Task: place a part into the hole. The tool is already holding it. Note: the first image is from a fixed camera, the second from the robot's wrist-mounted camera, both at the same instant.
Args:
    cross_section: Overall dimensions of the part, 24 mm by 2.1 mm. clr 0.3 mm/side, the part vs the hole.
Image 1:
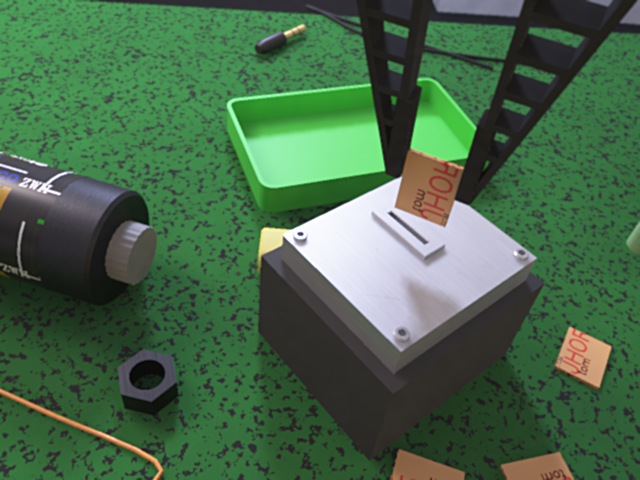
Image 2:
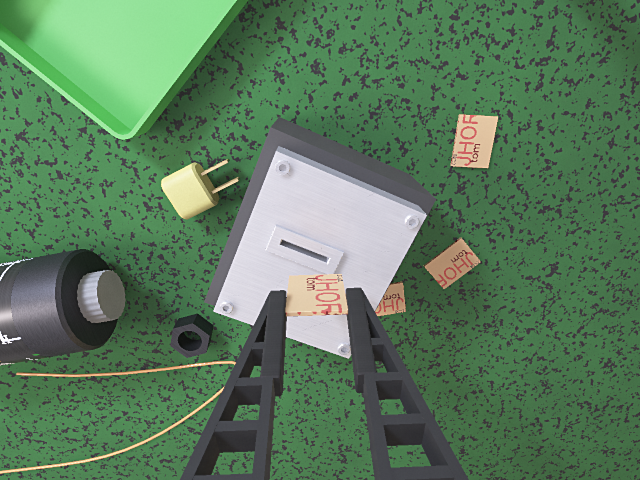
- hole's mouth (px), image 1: (408, 227)
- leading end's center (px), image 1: (420, 216)
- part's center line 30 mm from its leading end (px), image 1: (435, 162)
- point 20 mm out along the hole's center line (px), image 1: (417, 195)
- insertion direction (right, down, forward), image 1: [-0.10, 0.70, 0.71]
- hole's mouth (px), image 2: (304, 251)
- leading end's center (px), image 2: (315, 276)
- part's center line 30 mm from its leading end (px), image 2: (316, 310)
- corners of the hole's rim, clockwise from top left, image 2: (282, 240), (329, 258), (327, 263), (279, 245)
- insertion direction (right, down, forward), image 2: [-0.03, -0.35, 0.94]
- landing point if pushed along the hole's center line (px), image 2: (315, 263)
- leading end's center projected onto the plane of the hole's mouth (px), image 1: (413, 239)
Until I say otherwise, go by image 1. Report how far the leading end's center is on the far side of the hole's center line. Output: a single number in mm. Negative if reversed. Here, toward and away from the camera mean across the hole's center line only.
-7.0
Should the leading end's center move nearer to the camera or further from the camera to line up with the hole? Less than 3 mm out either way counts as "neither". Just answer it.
further
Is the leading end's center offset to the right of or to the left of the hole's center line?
right
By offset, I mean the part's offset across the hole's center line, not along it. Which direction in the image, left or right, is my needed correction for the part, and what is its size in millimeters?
Left, 3.7 mm
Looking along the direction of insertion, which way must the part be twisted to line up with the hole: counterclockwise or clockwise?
clockwise
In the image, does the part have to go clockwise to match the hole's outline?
Yes.
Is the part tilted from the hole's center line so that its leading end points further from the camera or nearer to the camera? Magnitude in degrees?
0°
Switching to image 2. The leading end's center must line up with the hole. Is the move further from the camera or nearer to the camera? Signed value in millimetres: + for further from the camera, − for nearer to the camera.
-6.2
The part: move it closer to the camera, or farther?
Closer
